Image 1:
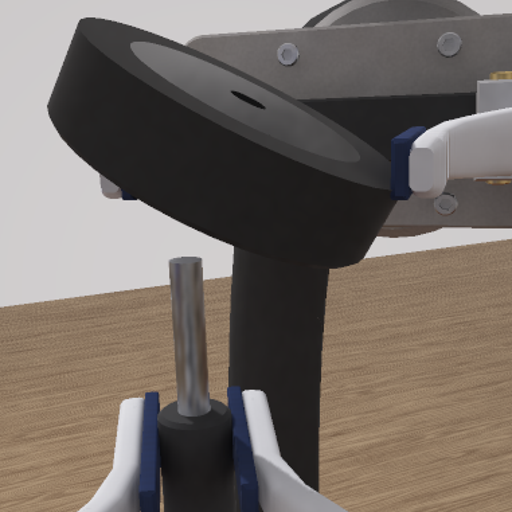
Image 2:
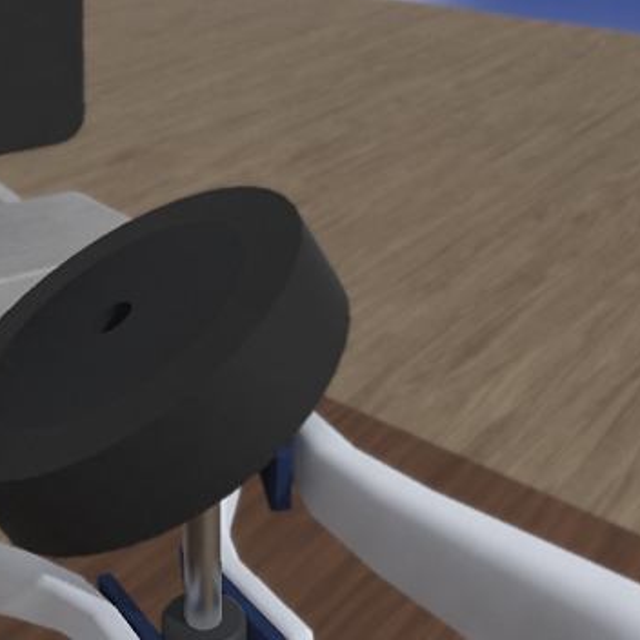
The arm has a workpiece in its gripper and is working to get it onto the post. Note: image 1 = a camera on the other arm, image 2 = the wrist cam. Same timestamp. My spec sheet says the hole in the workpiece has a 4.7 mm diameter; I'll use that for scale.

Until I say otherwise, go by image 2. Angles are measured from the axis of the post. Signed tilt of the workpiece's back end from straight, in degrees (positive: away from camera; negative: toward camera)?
-3°

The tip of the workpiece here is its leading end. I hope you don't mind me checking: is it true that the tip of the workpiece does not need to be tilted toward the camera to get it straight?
No

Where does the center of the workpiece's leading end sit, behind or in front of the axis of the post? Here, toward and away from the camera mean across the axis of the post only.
in front

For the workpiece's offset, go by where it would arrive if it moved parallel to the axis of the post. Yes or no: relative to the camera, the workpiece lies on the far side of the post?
No

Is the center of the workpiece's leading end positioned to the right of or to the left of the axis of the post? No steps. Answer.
left
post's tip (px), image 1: (185, 260)
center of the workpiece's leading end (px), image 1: (210, 177)
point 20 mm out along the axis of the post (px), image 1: (175, 97)
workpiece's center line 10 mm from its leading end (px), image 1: (246, 104)
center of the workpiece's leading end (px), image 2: (166, 393)
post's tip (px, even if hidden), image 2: (200, 467)
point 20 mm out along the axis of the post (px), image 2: (197, 300)
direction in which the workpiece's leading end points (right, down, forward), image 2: [0.52, 0.78, 0.35]
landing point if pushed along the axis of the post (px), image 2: (169, 476)
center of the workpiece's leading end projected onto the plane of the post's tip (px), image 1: (214, 258)

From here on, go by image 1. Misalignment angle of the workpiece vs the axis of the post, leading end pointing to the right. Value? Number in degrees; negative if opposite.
-27
